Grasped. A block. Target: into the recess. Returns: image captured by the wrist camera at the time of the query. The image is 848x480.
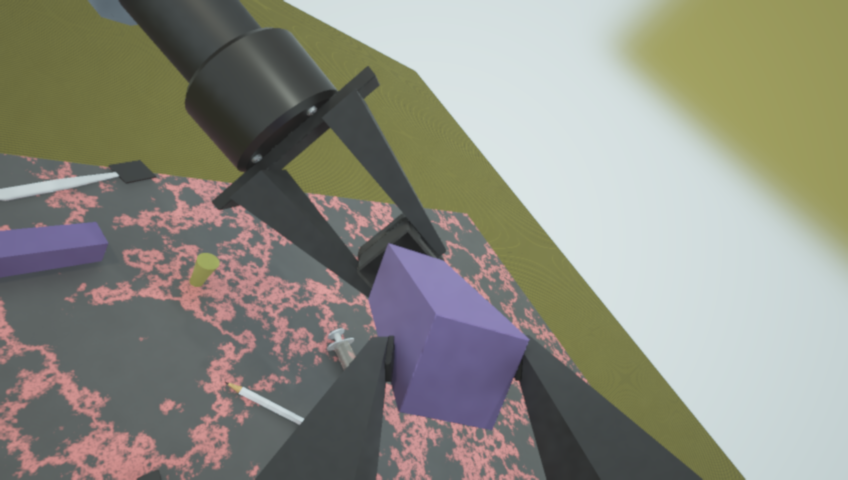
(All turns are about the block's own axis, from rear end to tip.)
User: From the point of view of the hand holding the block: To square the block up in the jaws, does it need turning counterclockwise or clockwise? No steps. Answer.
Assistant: Counterclockwise

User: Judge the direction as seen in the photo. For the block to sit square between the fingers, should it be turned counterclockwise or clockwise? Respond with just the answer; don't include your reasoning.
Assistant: Counterclockwise

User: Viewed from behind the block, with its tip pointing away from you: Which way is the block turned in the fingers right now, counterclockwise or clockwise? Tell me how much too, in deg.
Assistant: Clockwise, 21°
